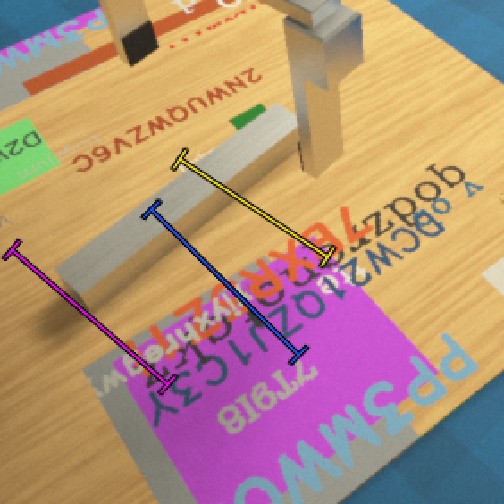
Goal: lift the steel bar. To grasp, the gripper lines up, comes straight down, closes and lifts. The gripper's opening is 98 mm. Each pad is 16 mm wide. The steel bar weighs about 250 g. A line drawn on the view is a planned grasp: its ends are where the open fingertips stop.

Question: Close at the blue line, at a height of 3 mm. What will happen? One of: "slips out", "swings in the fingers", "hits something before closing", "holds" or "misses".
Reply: holds
